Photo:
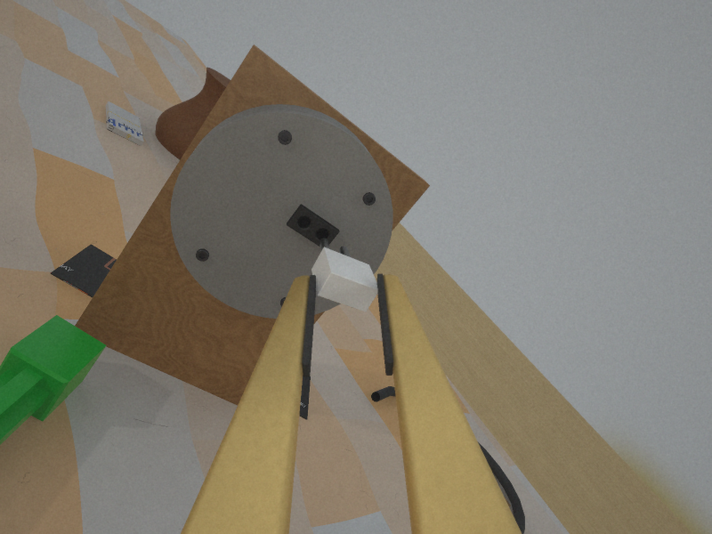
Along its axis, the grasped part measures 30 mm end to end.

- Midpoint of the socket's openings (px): (313, 229)
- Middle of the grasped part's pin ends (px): (333, 245)
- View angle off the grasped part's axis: 29°
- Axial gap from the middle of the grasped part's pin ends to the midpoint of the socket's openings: 3.1 mm
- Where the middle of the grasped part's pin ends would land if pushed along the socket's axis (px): (332, 242)
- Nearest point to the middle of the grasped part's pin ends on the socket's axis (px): (314, 232)
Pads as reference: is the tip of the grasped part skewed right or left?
Left
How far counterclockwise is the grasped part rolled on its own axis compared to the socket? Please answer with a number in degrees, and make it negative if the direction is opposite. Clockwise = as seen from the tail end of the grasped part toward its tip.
10
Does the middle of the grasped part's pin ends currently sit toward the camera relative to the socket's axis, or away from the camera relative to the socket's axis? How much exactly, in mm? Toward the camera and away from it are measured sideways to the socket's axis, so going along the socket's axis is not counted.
6.5 mm away
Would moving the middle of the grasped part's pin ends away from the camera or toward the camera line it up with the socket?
Toward
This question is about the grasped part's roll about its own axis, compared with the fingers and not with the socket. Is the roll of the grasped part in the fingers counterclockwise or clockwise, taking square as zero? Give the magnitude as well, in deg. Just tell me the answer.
29° clockwise
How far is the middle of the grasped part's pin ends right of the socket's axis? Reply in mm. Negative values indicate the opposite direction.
5.8
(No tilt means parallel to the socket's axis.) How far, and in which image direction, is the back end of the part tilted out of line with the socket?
3° to the right
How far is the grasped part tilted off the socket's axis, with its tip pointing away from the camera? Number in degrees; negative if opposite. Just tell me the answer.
-4
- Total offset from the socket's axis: 8.7 mm
